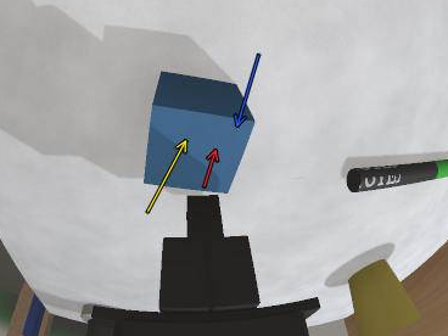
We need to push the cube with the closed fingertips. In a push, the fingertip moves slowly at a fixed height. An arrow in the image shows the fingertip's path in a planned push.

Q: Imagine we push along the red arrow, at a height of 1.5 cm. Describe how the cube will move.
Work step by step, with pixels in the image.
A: The push goes from (204, 186) to (215, 150).
In the image, it goes mostly up.
The center of mass is at (193, 130).
The push's line passes right of the center of mass.
Pushing up, right of the center of mass, turns it counterclockwise.
Answer: It slides, and turns counterclockwise by about 20° (seen from above).
